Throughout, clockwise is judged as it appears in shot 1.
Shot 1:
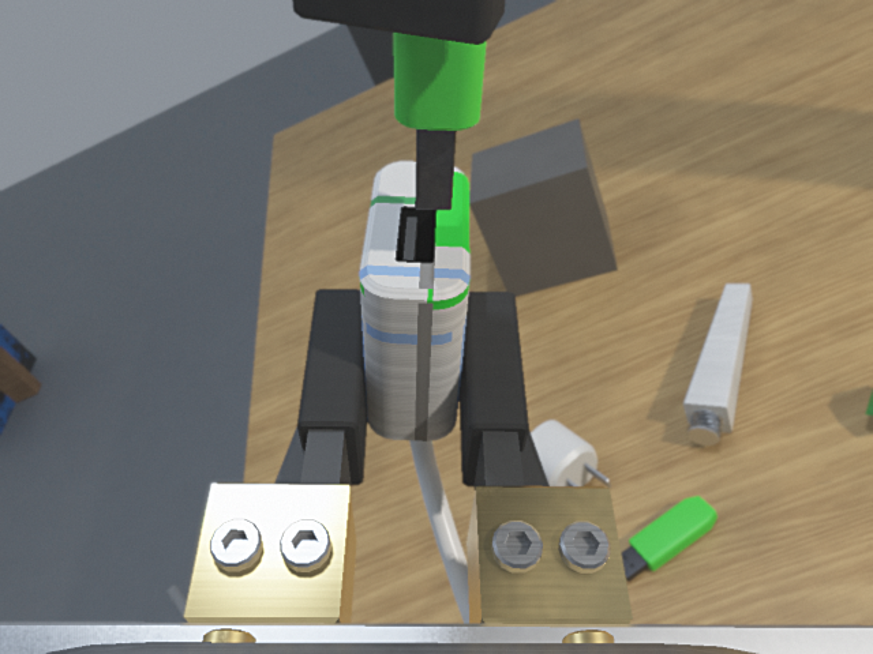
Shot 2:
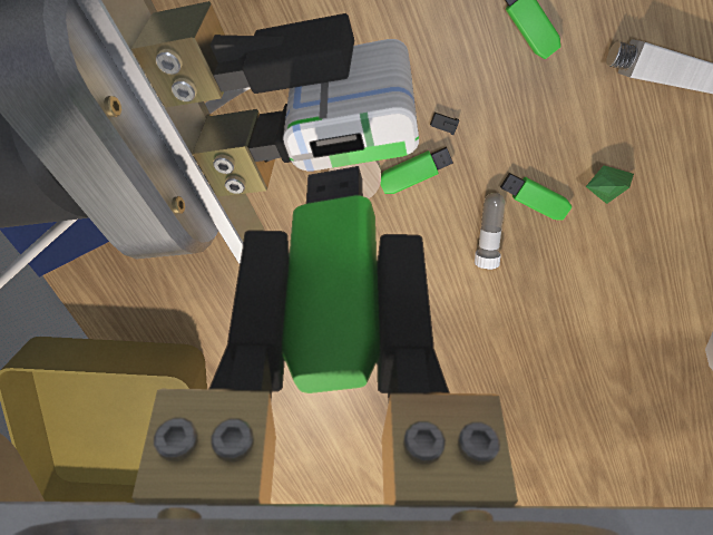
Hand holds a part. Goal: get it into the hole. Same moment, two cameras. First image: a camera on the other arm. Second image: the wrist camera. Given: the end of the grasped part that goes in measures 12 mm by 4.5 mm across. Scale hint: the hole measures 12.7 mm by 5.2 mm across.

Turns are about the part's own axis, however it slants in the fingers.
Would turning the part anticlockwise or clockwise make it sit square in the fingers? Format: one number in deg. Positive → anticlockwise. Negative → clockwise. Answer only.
-15
